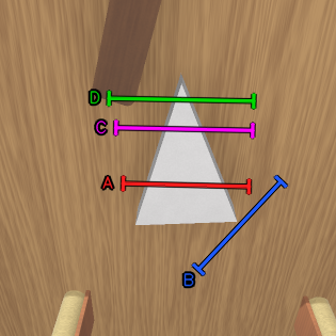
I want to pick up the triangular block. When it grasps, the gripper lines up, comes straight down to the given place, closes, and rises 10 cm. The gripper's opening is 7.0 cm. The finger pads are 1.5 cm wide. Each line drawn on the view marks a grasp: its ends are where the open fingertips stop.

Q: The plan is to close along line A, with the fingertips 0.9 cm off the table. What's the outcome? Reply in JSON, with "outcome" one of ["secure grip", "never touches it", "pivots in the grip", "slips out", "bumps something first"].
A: {"outcome": "secure grip"}
